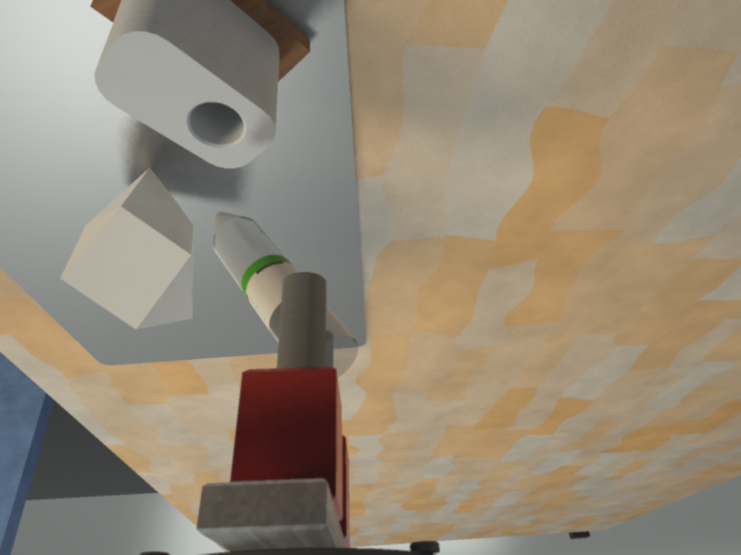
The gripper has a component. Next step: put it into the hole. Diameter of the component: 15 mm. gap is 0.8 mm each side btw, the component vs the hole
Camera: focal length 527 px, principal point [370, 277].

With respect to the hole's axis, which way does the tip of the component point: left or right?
Left
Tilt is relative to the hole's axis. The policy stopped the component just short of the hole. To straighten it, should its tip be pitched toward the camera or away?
Its tip should be pitched toward the camera.
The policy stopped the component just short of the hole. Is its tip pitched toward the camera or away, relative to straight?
Its tip is pitched away from the camera.
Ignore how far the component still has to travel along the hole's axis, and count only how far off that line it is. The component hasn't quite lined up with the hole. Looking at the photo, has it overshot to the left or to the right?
It has overshot to the right.
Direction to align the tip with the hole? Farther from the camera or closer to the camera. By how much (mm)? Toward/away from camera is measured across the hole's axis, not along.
Closer, 16.1 mm
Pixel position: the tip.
[220, 216]
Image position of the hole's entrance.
[216, 125]
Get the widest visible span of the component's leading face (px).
12 px
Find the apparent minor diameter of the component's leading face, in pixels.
10 px
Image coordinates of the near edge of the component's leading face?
[220, 211]
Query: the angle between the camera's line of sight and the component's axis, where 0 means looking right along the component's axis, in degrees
36°
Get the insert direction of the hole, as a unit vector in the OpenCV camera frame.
[-0.07, -0.82, 0.56]
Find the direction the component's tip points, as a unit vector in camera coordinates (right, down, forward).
[-0.55, -0.55, 0.63]
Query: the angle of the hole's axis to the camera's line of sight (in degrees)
40°
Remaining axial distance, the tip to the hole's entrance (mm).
23.4 mm
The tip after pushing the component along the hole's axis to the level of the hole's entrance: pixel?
[226, 165]
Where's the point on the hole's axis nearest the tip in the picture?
[209, 178]
